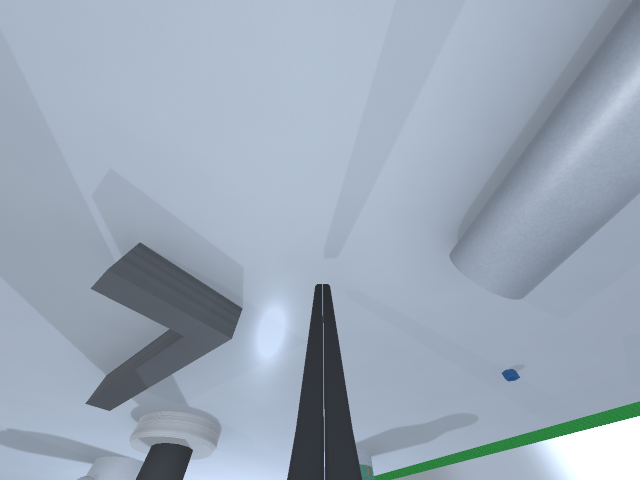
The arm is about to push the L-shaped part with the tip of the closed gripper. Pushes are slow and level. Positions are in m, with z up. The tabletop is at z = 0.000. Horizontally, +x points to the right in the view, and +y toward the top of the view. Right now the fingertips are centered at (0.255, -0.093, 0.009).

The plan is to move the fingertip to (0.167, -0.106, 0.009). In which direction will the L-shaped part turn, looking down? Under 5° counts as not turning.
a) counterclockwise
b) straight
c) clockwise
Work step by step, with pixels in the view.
The push goes from (322, 286) to (168, 301).
In the view, it goes mostly left.
The center of mass is at (157, 347).
The push's line passes above the center of mass.
Pushing left, above the center of mass, turns it counterclockwise.
Answer: a

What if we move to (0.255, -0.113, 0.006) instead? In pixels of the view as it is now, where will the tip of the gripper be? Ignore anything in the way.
(322, 307)

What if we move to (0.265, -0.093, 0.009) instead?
(342, 286)

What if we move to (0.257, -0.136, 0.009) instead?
(325, 333)
